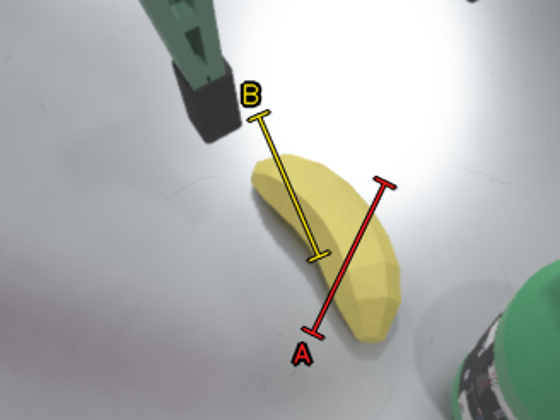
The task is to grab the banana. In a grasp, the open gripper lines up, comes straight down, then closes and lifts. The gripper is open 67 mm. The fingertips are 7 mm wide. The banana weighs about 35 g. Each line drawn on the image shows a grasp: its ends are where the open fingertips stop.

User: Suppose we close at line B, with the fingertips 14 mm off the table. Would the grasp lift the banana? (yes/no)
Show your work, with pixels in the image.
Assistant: Open fingertips: (258, 116) and (318, 256)
Way in: a finger hits the banana at (332, 248).
Answer: no
